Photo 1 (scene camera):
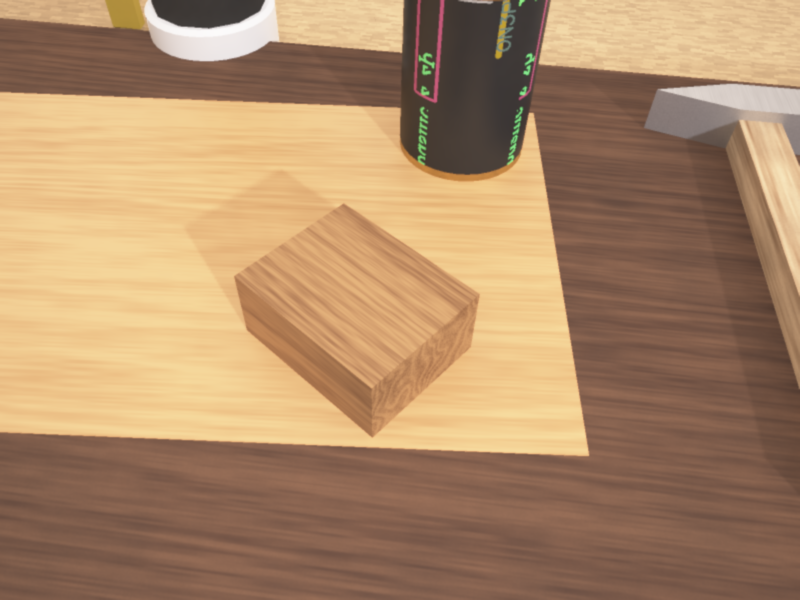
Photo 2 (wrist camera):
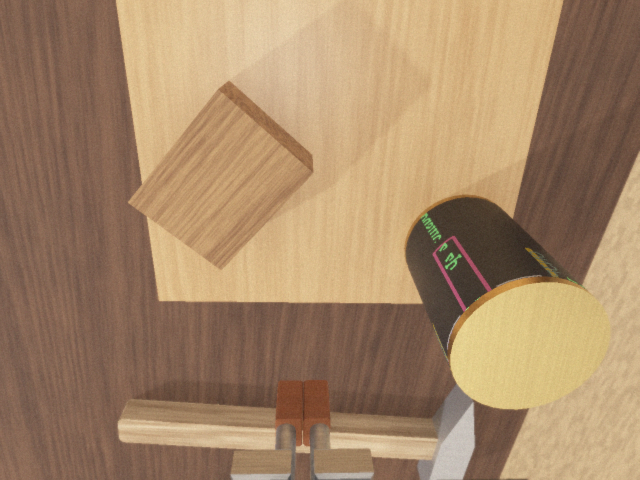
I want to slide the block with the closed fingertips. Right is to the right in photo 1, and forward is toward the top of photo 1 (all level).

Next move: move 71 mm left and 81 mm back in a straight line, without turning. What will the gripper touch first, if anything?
Nothing
